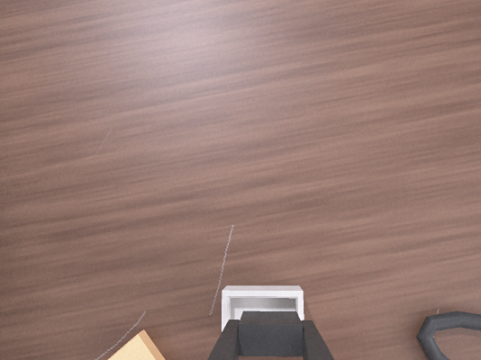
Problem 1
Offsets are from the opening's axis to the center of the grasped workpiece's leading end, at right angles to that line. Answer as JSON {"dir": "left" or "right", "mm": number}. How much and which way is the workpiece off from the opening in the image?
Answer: {"dir": "right", "mm": 3}
